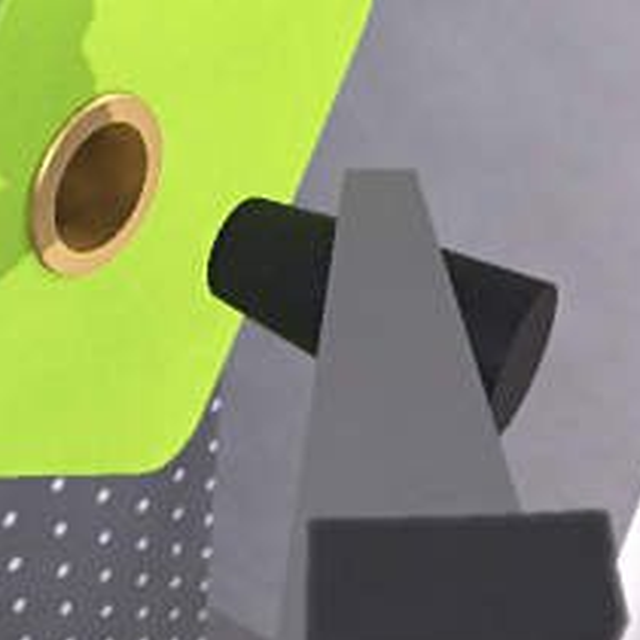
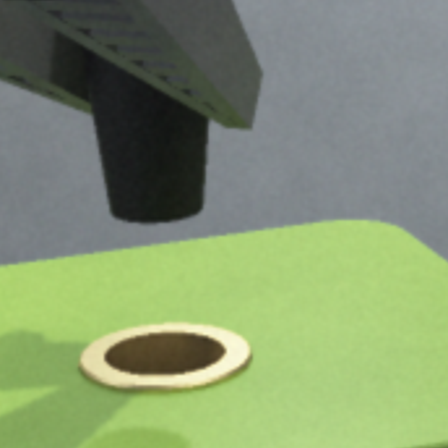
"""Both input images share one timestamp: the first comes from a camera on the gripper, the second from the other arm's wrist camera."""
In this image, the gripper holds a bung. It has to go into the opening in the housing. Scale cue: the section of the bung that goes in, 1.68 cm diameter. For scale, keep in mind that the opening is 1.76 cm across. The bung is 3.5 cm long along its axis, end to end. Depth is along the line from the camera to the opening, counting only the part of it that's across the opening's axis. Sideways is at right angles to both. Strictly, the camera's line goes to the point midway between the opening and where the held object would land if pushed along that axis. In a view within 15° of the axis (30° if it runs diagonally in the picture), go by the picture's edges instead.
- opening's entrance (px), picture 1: (102, 188)
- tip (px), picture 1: (240, 248)
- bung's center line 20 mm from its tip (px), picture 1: (392, 312)
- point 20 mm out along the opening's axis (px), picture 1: (232, 247)
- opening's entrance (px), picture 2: (165, 353)
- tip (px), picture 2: (156, 209)
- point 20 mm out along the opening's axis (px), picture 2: (157, 216)
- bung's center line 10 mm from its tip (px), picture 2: (152, 136)
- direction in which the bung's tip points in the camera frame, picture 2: [0.05, 0.88, 0.48]
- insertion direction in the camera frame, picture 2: [0.05, 0.88, 0.48]
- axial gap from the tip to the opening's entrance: 20.9 mm
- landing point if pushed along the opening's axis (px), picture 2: (165, 352)
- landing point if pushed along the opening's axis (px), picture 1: (103, 186)
